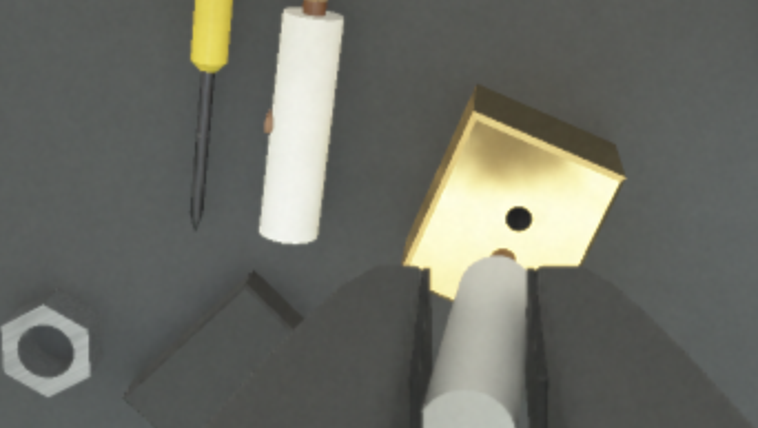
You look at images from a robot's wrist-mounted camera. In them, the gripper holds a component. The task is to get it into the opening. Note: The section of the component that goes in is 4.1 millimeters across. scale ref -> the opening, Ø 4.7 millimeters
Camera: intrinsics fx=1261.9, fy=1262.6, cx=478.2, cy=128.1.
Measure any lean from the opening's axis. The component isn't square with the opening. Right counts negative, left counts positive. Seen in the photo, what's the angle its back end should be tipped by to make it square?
-4°
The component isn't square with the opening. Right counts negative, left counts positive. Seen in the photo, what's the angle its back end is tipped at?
4°
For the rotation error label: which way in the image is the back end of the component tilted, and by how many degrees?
Left, 4°
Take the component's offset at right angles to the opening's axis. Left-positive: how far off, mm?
2.5 mm
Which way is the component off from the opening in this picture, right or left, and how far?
Left, 2.5 mm
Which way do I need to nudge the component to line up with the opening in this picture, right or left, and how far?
Right, 2.5 mm
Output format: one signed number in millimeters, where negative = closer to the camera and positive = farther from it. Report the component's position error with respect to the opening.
-2.4
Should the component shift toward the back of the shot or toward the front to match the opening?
Toward the back
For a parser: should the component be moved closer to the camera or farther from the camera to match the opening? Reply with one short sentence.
It should be moved farther from the camera.
